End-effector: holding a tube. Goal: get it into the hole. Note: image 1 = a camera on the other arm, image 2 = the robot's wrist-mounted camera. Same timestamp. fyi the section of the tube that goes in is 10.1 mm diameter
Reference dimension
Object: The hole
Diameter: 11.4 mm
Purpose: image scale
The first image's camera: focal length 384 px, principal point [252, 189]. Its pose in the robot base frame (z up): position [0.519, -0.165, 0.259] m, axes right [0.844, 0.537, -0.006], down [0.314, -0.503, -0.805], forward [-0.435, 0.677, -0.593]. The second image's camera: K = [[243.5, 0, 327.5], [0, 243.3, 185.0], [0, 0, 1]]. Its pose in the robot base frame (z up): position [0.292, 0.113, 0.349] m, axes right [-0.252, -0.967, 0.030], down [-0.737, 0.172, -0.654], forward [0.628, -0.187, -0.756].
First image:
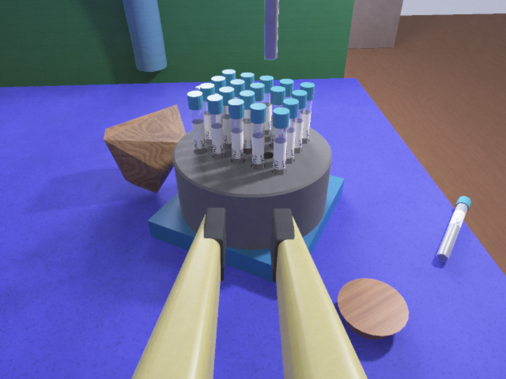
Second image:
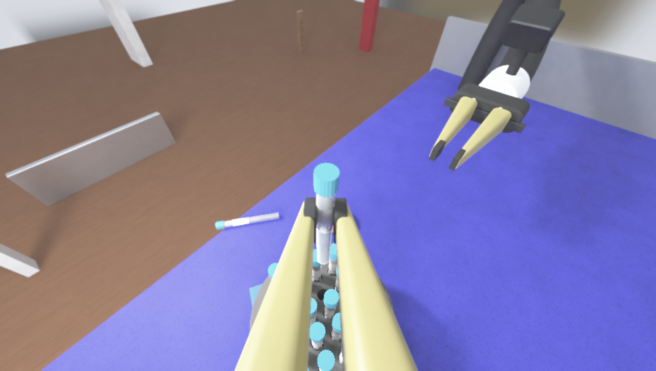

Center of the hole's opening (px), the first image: [267, 155]
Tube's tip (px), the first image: [270, 58]
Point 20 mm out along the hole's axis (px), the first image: [267, 135]
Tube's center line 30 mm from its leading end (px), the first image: [271, 16]
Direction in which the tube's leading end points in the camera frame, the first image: [0.01, 0.81, 0.59]
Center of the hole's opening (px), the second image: [322, 294]
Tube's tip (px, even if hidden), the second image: [323, 258]
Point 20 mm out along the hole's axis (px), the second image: [322, 288]
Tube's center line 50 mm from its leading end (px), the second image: [324, 225]
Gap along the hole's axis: 86.2 mm
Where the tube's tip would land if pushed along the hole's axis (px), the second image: [322, 293]
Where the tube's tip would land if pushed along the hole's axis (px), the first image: [268, 155]
